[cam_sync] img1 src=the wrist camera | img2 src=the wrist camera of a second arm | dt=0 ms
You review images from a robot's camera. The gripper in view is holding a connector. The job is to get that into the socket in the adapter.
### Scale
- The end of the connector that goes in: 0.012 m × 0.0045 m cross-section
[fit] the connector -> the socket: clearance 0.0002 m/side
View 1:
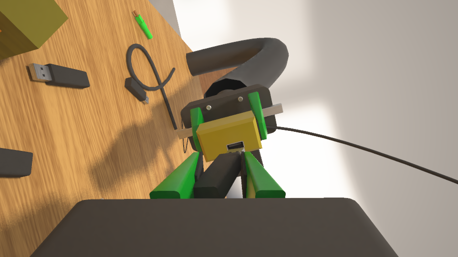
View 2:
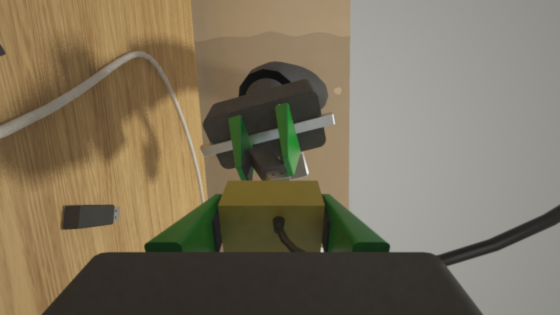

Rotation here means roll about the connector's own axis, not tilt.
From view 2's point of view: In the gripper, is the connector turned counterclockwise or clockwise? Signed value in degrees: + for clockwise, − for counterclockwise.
17
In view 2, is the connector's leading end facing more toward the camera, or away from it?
Toward
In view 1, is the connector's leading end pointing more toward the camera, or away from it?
Away
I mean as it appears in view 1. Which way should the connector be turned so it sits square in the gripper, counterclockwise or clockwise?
Clockwise
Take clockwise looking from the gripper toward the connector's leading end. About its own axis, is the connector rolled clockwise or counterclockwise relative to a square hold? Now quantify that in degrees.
Counterclockwise, 17°
